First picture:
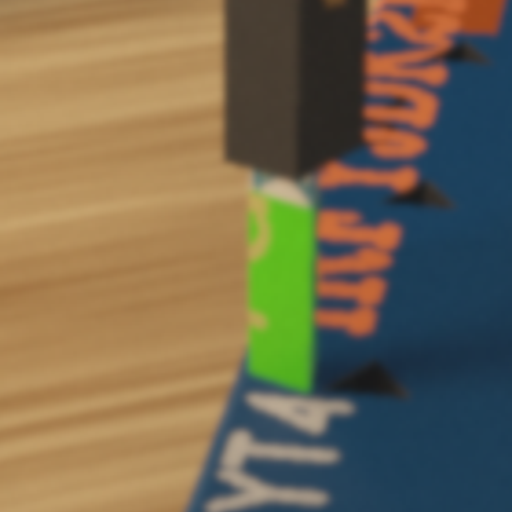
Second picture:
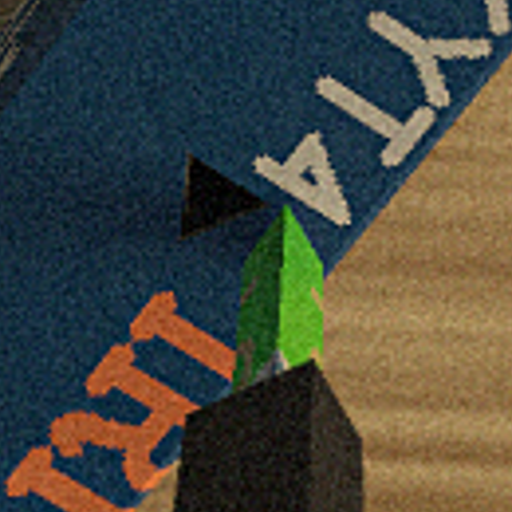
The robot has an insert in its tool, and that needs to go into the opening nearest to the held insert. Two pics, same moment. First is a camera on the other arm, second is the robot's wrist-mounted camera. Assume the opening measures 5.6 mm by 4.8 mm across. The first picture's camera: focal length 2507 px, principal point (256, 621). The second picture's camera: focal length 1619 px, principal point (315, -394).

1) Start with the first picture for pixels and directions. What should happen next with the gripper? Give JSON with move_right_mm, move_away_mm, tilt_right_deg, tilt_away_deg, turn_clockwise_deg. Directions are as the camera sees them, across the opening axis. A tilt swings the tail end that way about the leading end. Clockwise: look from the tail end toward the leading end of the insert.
{"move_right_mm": 5.3, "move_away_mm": -0.4, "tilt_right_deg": 0, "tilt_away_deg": 0, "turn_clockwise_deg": -27}
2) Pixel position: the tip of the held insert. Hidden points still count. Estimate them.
(291, 375)
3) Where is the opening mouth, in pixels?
(369, 382)
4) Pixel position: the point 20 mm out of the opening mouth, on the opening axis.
(379, 99)
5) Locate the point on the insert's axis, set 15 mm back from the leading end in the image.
(294, 167)
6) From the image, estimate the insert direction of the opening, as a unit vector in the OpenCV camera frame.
[-0.01, 0.84, 0.55]
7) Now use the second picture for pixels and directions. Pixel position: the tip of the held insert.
(284, 242)
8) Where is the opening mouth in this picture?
(212, 200)
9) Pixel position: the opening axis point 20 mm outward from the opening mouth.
(180, 434)
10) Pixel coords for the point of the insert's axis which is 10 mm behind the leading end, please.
(278, 351)
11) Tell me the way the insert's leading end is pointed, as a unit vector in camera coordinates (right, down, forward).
[0.02, -0.23, 0.97]
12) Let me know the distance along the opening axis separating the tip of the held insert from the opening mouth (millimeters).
0
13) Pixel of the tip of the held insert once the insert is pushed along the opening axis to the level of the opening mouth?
(284, 241)
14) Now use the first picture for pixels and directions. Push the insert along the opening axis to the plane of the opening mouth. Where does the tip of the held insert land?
(291, 377)
